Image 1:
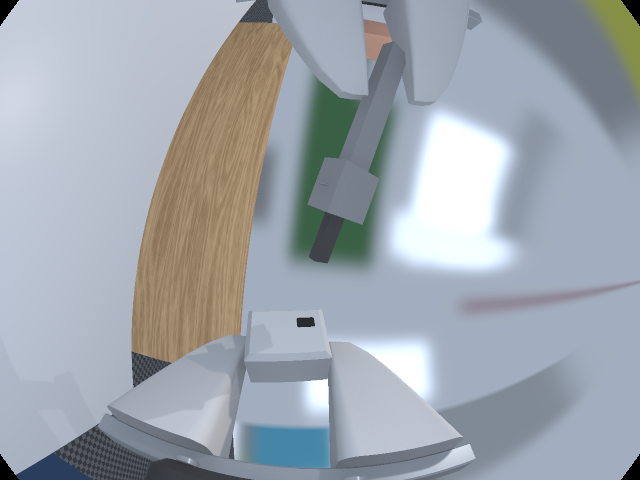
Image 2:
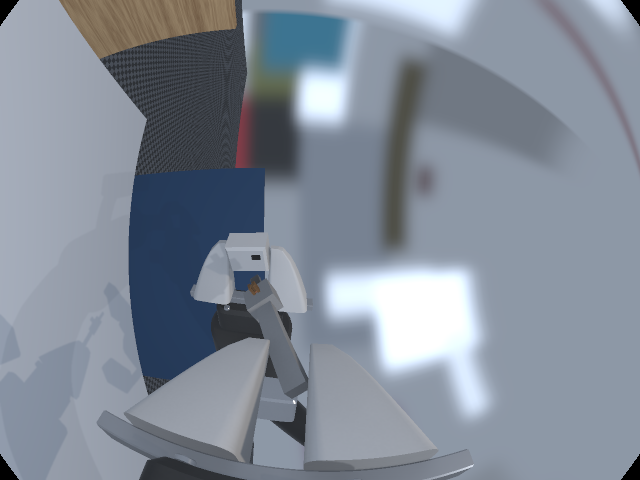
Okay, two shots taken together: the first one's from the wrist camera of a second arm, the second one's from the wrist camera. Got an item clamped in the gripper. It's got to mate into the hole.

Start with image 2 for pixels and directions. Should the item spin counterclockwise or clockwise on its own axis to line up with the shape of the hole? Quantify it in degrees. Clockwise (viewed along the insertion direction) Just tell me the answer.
Clockwise, 24°
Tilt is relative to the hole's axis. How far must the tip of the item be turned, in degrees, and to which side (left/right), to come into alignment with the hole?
13 degrees, right
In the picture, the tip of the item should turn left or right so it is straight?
right
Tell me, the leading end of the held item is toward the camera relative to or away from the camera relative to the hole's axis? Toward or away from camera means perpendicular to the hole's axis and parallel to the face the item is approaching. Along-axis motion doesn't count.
Toward
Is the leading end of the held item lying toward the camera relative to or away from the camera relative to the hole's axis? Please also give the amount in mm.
Toward, 5.2 mm
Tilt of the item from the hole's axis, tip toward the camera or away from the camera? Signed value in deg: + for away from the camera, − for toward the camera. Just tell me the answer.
22
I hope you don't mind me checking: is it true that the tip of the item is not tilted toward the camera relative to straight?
Yes
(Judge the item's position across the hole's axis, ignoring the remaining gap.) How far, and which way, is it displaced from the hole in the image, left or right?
1.9 mm right
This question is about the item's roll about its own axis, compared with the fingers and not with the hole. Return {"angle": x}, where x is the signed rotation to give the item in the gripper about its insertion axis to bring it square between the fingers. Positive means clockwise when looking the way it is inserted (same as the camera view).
{"angle": 30}
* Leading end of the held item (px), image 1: [318, 260]
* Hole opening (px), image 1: [305, 322]
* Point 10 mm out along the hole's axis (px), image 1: [306, 301]
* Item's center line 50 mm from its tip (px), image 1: [375, 105]
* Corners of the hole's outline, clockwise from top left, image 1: [296, 317], [313, 317], [315, 326], [297, 327]
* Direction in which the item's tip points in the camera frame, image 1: [-0.35, 0.93, 0.14]
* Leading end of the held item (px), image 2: [255, 278]
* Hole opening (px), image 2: [255, 257]
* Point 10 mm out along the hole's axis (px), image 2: [253, 268]
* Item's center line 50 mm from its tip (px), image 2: [277, 339]
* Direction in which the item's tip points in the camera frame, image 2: [-0.39, -0.33, 0.86]
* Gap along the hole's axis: 22.2 mm
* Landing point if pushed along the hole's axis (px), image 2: [260, 252]
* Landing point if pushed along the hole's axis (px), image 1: [313, 312]
